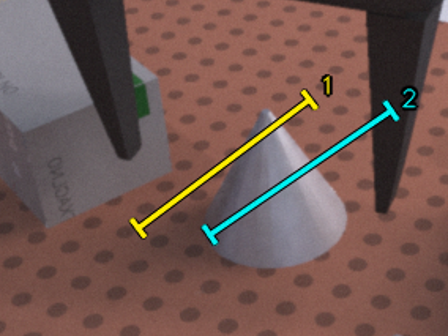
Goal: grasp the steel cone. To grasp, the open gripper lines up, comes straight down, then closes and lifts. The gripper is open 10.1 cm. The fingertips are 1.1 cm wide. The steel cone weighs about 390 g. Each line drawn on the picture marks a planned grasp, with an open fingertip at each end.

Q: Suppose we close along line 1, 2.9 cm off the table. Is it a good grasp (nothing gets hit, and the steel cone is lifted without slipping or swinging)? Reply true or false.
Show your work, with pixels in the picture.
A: Open fingertips: (138, 228) and (309, 99)
Way in: clear.
The fingers overlap it by 1.0 cm from their tips.
They meet a corner or a slope.
That's too steep for friction to hold.
Answer: false
